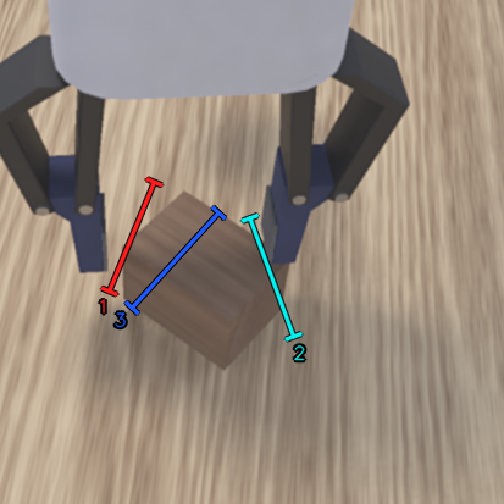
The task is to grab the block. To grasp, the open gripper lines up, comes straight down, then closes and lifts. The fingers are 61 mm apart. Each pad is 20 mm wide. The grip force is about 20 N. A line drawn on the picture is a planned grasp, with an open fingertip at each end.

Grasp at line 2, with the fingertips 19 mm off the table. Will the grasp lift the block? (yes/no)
no
